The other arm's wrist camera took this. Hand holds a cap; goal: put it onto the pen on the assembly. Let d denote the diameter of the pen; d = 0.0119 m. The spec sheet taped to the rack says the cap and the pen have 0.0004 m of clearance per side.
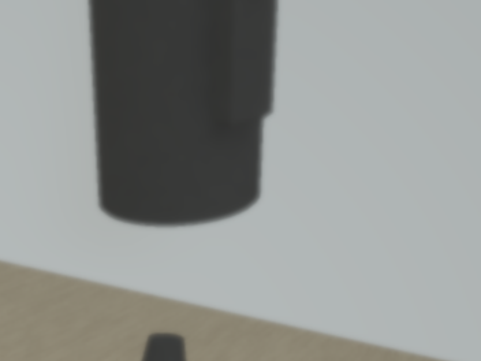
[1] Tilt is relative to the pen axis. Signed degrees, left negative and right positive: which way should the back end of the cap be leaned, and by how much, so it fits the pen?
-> +5°
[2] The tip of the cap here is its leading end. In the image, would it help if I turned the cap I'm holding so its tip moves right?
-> No
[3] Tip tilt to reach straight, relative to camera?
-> 9° toward the camera.
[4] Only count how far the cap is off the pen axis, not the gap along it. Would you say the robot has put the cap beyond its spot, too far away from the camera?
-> Yes
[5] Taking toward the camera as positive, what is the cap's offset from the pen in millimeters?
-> -2.4 mm
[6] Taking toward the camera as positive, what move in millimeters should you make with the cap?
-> 2.4 mm
